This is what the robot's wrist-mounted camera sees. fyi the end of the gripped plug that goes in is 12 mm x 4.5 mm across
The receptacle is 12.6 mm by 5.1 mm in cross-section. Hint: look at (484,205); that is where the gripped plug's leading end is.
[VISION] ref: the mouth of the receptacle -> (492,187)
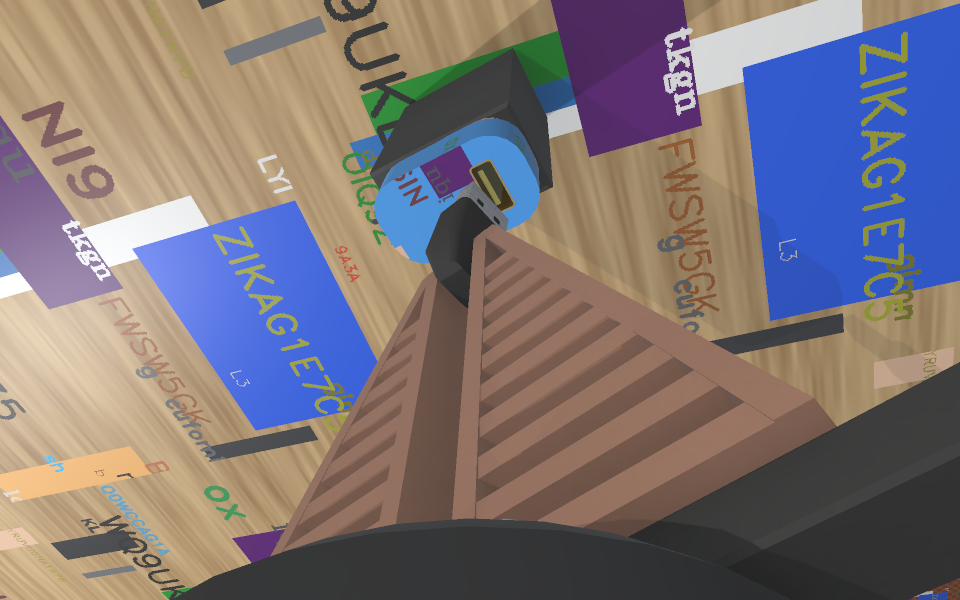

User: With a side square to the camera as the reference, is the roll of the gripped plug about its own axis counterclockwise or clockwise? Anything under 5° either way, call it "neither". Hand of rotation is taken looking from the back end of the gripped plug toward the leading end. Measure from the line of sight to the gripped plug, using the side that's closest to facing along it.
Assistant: clockwise
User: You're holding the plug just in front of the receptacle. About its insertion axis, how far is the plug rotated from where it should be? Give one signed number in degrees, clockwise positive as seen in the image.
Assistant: -13°
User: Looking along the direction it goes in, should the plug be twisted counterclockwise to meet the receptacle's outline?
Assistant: No.
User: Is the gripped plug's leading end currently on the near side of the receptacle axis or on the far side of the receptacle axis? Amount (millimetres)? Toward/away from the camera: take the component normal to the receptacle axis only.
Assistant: near side, 1 mm
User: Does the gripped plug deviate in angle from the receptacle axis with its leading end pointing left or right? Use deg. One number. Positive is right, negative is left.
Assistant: 4
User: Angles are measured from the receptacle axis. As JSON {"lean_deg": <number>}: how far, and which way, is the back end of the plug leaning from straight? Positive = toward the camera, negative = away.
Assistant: {"lean_deg": -2}
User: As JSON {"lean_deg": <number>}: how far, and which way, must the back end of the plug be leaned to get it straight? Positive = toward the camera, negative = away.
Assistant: {"lean_deg": 2}
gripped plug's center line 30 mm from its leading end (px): (463,277)
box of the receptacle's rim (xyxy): [470, 160, 514, 213]
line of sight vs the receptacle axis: 23°
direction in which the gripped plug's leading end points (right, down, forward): [0.13, -0.56, 0.82]
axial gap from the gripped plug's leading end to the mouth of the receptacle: 12 mm
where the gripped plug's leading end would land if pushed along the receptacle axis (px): (486,184)
